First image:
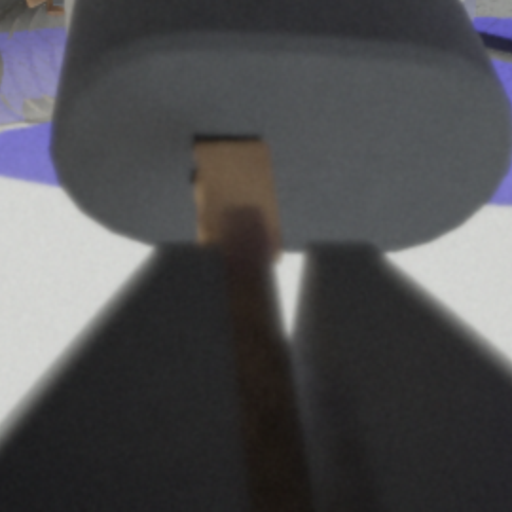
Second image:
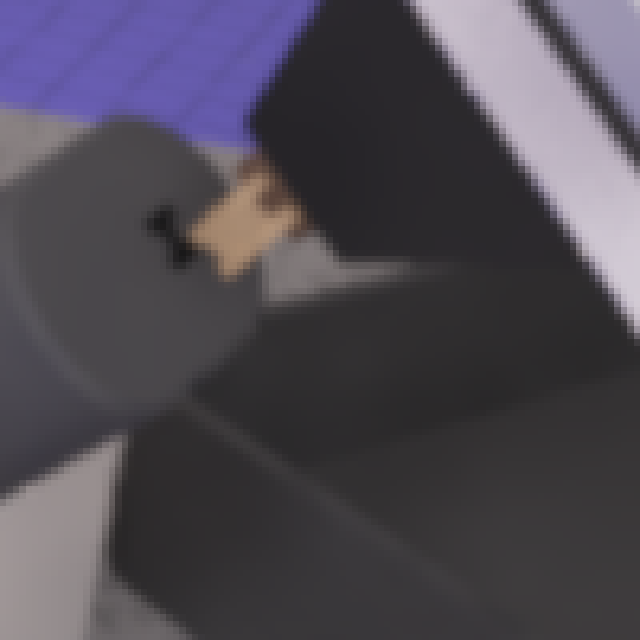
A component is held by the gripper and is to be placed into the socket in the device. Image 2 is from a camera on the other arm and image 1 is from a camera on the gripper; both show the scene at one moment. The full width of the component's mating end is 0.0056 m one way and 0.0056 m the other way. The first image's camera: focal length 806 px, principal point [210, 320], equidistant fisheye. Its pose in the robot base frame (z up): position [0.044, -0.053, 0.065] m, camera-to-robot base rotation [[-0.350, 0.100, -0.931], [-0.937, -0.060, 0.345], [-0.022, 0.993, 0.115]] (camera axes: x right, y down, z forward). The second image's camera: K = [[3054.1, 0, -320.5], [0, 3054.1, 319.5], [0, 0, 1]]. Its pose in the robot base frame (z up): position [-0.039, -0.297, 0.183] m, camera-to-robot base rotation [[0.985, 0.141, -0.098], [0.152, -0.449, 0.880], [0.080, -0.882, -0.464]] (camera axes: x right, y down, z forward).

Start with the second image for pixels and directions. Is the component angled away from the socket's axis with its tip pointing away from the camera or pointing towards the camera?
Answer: Away
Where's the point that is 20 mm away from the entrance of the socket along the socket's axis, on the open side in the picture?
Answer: [334, 140]
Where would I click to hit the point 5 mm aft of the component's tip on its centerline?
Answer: [253, 216]
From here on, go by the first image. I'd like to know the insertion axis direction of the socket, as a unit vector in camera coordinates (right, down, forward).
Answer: [-0.03, -0.80, 0.60]
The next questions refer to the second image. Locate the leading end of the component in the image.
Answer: [219, 245]
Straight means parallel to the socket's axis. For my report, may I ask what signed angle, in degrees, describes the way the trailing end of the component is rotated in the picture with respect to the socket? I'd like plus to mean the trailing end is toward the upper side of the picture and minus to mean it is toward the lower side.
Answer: +9°
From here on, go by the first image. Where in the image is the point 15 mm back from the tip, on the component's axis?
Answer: [247, 330]
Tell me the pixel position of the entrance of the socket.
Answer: [225, 160]
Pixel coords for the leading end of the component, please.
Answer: [230, 164]
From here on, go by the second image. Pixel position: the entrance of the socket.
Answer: [172, 237]
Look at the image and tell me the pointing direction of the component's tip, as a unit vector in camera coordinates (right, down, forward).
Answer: [-0.51, 0.53, 0.67]
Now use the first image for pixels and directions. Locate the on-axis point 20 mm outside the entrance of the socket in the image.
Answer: [237, 351]
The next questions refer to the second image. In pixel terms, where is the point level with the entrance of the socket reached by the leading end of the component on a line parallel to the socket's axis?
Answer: [189, 263]
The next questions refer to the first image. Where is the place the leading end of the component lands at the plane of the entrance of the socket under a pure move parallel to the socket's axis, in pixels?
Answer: [228, 134]
